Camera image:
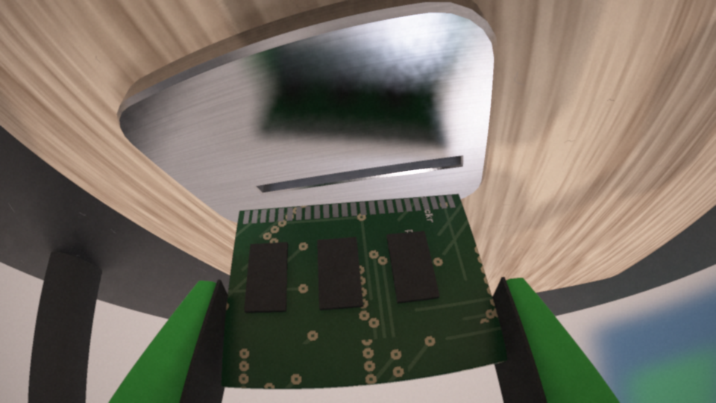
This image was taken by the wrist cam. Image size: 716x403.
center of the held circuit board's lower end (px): [349, 203]
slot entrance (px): [353, 176]
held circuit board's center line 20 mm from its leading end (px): [357, 286]
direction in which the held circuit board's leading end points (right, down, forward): [-0.09, -0.77, 0.63]
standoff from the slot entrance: 9.1 mm
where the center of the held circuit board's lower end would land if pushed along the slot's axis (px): [350, 169]
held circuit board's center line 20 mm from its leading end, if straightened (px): [349, 292]
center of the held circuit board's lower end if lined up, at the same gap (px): [353, 209]
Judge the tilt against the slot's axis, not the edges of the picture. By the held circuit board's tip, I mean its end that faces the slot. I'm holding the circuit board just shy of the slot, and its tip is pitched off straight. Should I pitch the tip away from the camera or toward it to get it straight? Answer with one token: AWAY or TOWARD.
TOWARD
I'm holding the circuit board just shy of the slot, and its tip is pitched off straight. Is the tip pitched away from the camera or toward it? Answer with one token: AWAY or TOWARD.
AWAY
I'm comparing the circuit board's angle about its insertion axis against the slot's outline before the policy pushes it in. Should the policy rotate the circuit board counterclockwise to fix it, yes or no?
Yes.
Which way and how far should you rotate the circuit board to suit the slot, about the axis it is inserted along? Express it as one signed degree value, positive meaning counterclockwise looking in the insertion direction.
+14.2°
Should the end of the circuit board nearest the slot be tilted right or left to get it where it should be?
right
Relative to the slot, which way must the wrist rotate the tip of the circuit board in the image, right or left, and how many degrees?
Right, 4.5 degrees
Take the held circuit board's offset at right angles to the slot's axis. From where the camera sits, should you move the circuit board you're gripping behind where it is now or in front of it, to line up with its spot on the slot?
Behind
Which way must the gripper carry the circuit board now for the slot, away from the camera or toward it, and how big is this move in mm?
Away from the camera, 2.9 mm.
